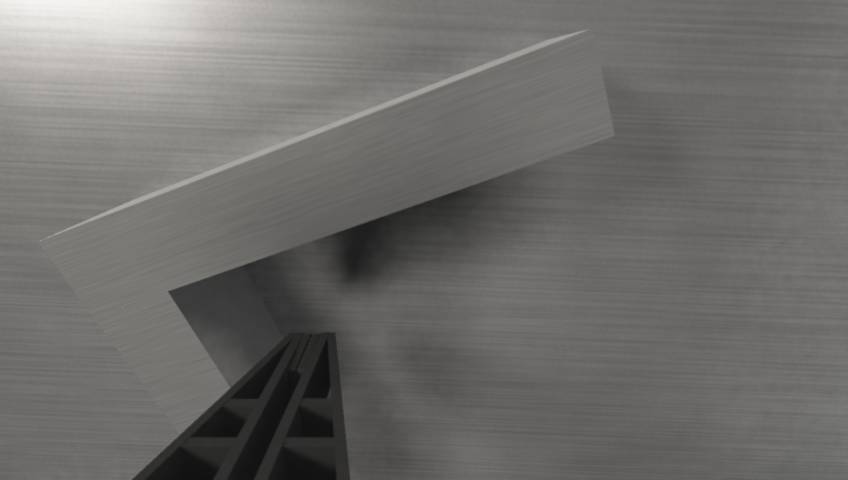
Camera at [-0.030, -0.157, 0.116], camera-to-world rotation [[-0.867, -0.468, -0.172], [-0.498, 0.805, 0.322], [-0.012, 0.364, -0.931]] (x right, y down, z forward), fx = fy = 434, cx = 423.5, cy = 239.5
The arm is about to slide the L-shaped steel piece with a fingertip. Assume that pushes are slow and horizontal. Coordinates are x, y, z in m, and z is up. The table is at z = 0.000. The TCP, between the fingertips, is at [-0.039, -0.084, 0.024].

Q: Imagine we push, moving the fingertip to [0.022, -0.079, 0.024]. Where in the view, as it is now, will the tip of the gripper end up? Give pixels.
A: [70, 262]

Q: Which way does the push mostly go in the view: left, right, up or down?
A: left

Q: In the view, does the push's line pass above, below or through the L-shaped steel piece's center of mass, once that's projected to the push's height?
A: Below it

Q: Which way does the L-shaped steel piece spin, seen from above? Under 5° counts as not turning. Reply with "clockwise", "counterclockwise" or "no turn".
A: clockwise
